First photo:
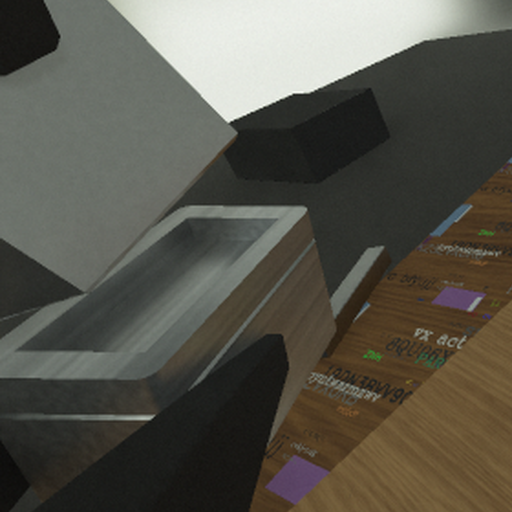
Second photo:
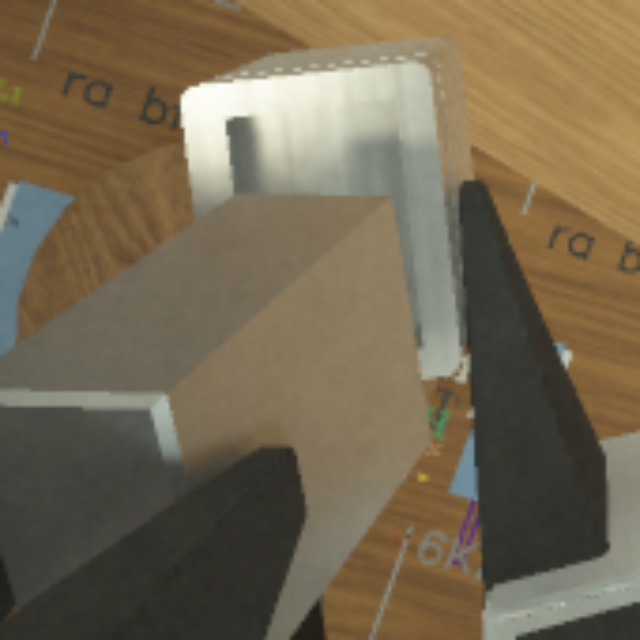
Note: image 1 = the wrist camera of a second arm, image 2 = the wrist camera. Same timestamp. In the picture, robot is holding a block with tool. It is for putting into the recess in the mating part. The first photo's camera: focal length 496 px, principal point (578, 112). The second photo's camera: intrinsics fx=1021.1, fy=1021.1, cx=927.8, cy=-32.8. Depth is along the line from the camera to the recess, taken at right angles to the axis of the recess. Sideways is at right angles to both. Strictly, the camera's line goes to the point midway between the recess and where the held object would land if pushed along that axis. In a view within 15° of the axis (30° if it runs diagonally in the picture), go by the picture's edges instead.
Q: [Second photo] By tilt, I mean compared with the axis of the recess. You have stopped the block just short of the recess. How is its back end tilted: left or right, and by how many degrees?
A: Left, 21°

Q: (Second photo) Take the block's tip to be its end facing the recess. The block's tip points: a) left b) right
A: b

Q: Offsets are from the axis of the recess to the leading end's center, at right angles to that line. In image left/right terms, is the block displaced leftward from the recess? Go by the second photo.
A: No

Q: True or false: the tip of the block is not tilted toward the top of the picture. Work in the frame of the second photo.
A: False

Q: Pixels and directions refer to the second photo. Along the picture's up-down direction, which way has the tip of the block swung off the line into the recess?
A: Upward

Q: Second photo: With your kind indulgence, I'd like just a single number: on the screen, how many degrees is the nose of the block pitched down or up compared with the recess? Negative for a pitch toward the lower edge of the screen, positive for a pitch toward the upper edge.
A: +13°

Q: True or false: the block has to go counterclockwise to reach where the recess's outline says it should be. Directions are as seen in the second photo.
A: True.

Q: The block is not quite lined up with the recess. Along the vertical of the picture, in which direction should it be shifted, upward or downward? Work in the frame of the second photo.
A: Upward
